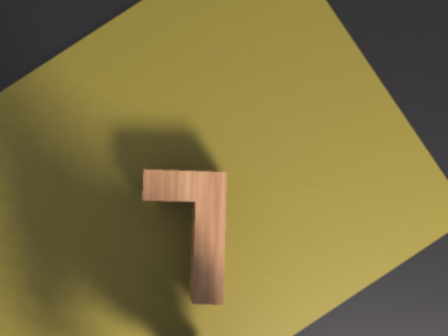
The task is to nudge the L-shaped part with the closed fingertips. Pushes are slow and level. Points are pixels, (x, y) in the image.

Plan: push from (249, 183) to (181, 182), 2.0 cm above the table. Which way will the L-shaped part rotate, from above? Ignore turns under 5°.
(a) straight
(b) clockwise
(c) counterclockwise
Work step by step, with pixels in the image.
In the image, it goes mostly left.
The center of mass is at (196, 222).
The push's line passes above the center of mass.
Pushing left, above the center of mass, turns it counterclockwise.
Answer: c
